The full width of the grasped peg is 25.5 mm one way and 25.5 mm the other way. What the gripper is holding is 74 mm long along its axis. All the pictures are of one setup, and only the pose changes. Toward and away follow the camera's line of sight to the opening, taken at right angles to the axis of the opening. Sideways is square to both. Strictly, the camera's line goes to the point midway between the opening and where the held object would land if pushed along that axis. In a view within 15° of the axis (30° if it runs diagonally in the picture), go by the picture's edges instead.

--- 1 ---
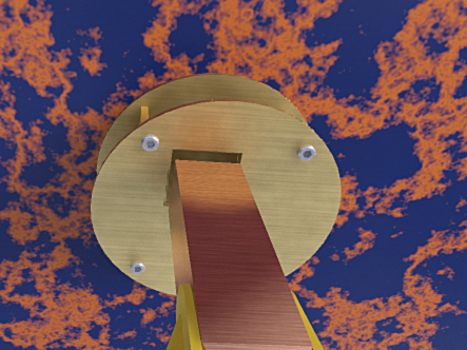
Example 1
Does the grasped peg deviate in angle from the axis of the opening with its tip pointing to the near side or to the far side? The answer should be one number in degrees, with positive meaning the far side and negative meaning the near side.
0

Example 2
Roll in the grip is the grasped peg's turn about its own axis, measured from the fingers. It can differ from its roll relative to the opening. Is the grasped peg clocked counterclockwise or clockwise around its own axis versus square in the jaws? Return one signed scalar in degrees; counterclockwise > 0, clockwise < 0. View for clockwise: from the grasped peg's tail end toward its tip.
0

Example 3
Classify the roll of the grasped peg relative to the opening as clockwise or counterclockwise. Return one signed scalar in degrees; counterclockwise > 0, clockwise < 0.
0

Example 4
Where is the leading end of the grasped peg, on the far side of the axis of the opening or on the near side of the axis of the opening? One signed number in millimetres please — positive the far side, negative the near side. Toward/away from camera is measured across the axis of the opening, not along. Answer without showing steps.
0

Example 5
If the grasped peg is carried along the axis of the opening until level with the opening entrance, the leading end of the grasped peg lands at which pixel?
[201, 180]

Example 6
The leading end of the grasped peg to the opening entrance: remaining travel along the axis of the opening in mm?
4 mm

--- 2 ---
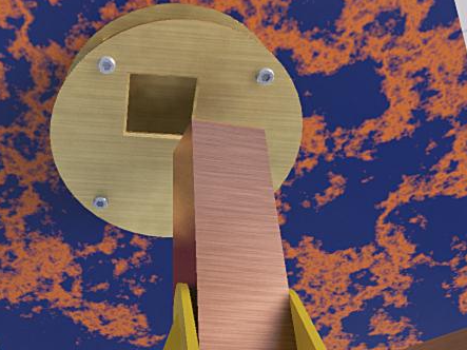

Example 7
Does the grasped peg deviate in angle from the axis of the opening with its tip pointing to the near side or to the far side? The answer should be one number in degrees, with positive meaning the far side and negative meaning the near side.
-29

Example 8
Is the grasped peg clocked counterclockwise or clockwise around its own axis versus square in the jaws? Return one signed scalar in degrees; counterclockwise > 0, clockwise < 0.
-6

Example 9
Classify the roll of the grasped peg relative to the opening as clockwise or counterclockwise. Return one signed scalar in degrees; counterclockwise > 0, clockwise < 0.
-6

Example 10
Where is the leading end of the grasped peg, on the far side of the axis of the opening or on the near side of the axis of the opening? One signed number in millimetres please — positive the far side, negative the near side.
6

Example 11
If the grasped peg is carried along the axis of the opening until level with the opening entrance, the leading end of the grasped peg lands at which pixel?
[206, 111]

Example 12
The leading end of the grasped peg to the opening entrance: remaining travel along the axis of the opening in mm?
22 mm

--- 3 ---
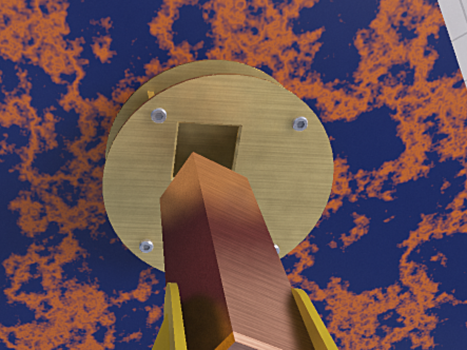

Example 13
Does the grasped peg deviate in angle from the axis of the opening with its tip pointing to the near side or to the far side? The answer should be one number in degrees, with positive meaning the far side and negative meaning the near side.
-6

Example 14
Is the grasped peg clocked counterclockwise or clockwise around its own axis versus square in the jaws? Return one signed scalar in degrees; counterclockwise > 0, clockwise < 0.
-24

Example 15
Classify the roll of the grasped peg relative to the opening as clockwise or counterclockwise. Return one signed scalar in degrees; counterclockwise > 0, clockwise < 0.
-24

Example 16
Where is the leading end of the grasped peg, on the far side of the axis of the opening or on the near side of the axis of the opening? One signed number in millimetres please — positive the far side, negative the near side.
3

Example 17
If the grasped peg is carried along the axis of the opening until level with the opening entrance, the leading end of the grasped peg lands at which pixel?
[194, 163]

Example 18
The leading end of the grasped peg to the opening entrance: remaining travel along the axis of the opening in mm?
19 mm

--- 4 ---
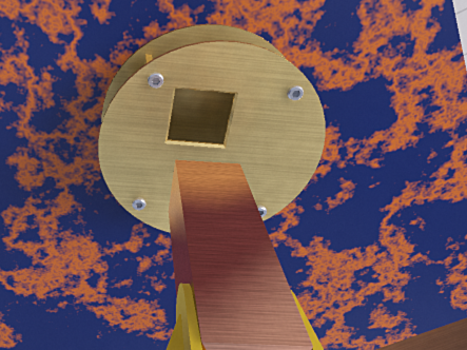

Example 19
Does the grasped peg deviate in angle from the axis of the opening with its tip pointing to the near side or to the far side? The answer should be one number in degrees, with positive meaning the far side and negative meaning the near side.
0

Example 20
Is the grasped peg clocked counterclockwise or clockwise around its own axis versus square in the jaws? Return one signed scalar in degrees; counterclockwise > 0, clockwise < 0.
0

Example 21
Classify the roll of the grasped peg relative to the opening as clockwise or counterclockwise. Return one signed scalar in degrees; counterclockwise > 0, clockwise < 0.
2

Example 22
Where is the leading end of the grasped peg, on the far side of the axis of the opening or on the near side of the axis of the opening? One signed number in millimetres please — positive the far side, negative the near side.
14

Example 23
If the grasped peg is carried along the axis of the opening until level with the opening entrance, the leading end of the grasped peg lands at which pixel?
[192, 147]

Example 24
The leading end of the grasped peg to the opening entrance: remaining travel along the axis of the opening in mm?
29 mm

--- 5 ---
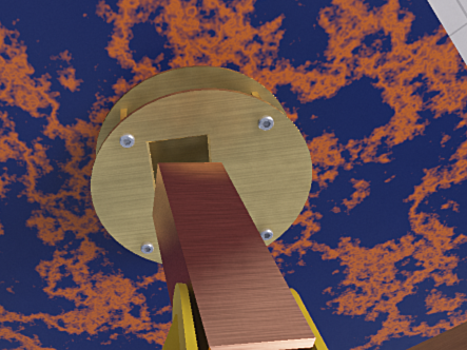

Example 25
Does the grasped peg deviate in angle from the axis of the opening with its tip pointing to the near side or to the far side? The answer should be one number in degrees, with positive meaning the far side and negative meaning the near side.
0

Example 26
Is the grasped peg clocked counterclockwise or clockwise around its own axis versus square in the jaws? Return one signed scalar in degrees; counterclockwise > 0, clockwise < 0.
0

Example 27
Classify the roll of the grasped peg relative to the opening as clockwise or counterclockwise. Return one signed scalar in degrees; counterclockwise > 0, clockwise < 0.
-13

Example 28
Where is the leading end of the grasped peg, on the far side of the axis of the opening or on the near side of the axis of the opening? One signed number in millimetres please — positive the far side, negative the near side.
-7

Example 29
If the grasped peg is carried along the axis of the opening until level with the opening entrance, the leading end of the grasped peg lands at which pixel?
[179, 151]

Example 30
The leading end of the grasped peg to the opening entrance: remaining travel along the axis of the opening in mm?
25 mm

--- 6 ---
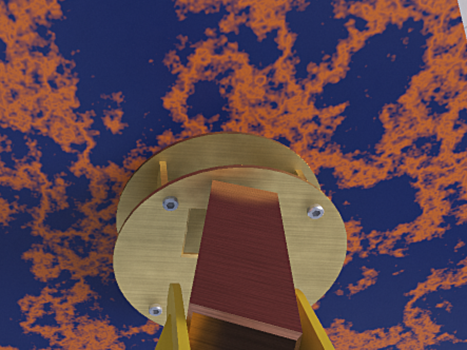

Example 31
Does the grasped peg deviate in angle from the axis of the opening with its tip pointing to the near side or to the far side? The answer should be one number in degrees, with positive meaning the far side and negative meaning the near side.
17

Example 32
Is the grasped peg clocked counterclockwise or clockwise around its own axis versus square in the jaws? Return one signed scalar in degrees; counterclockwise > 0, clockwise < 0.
-2

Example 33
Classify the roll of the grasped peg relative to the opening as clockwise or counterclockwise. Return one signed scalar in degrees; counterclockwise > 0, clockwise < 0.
0

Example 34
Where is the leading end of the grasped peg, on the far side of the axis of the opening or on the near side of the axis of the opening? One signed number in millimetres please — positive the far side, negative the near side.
-15

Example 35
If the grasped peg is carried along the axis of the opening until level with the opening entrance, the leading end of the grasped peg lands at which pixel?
[236, 203]

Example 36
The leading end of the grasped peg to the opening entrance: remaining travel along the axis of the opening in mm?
6 mm

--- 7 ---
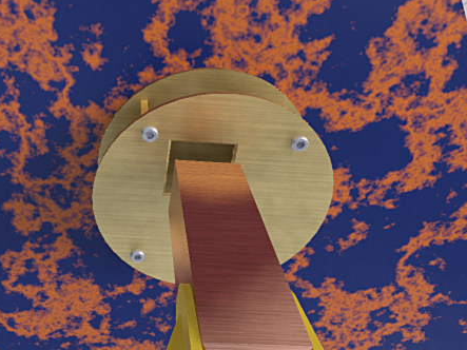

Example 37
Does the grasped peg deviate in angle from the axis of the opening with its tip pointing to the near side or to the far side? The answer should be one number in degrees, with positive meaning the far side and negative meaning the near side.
0

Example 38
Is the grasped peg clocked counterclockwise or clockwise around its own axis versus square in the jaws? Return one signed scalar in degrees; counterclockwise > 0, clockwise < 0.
0

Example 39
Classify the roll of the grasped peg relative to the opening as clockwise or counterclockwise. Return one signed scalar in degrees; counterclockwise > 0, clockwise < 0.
0

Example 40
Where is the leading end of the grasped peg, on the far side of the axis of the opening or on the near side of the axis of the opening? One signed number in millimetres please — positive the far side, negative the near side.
0

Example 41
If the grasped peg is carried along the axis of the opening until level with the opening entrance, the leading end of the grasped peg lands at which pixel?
[199, 170]

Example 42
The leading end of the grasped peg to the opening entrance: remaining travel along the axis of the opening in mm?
11 mm

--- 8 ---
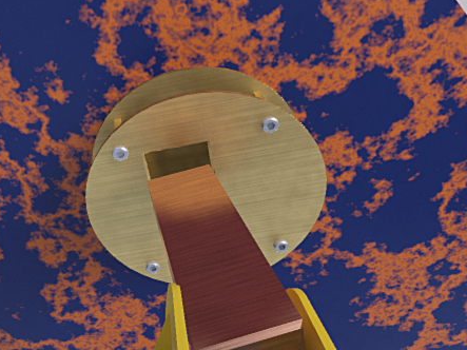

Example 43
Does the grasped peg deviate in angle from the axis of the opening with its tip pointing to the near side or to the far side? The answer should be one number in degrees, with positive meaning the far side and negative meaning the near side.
4

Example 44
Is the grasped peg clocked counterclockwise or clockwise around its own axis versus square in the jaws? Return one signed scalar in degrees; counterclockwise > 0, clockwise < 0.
17

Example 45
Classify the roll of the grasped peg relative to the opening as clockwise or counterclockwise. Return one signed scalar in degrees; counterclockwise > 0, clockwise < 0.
-1

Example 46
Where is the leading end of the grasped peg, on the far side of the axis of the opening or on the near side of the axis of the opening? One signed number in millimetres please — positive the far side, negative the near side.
2

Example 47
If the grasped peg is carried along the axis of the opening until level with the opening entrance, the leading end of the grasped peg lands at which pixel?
[180, 179]

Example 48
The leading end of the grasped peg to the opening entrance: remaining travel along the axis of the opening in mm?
12 mm
